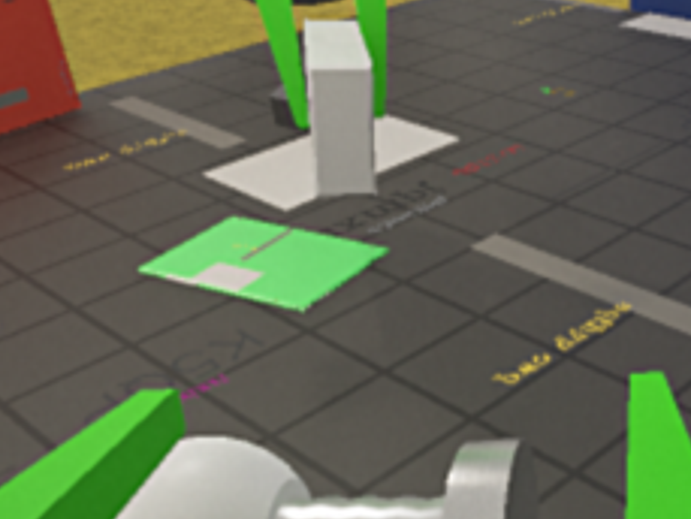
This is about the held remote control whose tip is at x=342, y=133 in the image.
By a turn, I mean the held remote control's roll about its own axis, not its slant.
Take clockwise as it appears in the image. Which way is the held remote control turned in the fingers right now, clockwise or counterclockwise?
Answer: clockwise
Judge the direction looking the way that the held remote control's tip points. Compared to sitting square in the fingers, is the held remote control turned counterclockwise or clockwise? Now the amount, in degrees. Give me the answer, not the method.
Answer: counterclockwise, 6 degrees
